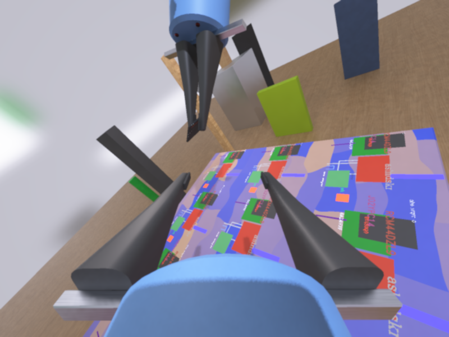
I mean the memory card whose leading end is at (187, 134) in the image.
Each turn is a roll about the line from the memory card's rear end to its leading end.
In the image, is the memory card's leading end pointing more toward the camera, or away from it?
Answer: Toward
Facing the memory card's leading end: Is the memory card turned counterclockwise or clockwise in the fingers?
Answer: Clockwise
